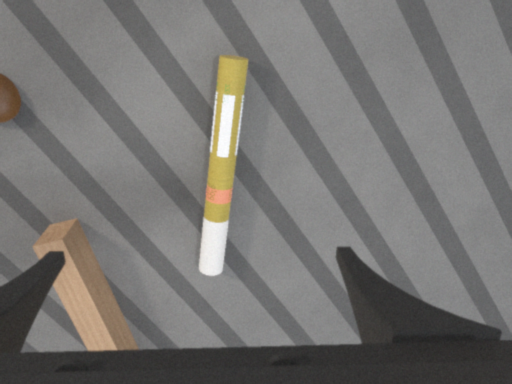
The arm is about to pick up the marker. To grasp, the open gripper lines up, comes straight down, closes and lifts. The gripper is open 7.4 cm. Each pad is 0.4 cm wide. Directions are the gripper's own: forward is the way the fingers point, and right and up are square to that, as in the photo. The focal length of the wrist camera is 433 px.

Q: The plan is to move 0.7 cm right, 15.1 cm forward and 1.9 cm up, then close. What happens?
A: It's held firmly, and lifts cleanly.

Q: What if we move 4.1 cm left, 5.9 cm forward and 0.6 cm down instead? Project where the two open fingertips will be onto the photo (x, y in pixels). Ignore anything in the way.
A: (15, 190) and (202, 188)
